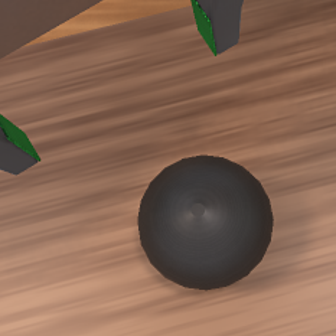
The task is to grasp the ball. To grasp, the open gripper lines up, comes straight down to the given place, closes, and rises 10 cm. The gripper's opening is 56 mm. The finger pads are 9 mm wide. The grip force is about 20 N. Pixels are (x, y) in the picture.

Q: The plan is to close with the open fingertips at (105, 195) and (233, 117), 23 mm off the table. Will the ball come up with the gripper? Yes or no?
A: No
